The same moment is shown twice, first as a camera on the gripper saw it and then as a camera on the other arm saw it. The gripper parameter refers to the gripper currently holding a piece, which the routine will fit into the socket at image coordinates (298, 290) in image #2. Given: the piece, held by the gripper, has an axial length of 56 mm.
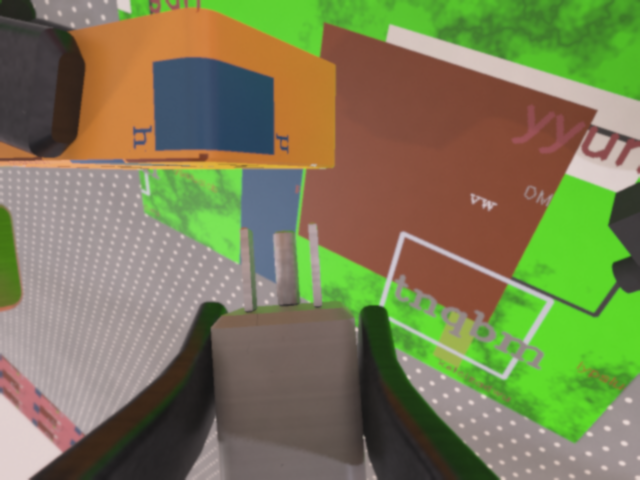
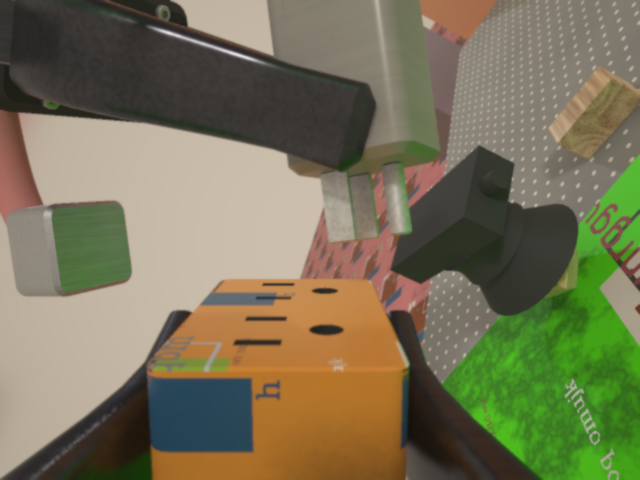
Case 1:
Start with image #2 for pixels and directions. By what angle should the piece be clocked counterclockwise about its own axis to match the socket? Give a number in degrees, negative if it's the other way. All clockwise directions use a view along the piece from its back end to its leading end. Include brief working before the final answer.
Across its leading end, its midline runs from (343, 242) to (411, 233)
Matched to the socket, that would run from (339, 242) to (412, 233)
So it's rolled about 28° clockwise
So: 28

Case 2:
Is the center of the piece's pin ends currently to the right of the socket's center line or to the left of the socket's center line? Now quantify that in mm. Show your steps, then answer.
Leading end at (376, 238), socket at (298, 290)
Gap along the axis ≈ 12.0 mm
Pushed straight in, it lands at (375, 290)
Its miss has a component of 76.6 px right
Scale that way ≈ 4.43 px/mm
Offset = 76.6 / 4.43 = 17.3 mm
So: 17.3 mm right

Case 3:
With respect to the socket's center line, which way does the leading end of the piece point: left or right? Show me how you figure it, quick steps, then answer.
Leading end at (376, 238)
50 mm back along its center line: (347, 17)
If it were straight, that would be at (380, 0)
The difference has a component of 31.1 px left
At about 4.63 px/mm, that's 31.1 / 4.63 = 6.7 mm
Its back end leans asin(6.7 / 50) = 8° that way, so its leading end points right
So: Right

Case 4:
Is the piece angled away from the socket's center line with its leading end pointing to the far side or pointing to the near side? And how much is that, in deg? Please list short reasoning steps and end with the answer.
If it were straight, the piece would be seen about 82° from end-on
It's seen about 90° from end-on
Its back end leans 90 - 82 = 8° to the far side, so its leading end points to the near side
So: 8 degrees to the near side

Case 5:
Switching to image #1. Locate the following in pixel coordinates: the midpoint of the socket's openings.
(226, 166)

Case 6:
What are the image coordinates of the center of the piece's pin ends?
(281, 228)

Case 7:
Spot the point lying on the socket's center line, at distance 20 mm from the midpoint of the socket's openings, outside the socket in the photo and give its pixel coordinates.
(227, 283)

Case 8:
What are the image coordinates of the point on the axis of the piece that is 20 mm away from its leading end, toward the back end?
(288, 329)

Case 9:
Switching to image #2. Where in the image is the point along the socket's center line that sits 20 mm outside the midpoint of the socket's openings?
(298, 202)

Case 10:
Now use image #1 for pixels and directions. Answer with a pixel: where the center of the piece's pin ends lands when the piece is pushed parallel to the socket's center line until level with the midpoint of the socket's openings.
(281, 168)

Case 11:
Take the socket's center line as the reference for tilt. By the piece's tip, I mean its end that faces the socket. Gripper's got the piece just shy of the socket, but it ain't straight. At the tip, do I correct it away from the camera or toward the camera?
Toward

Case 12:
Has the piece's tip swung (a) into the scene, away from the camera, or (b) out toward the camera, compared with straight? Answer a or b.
a
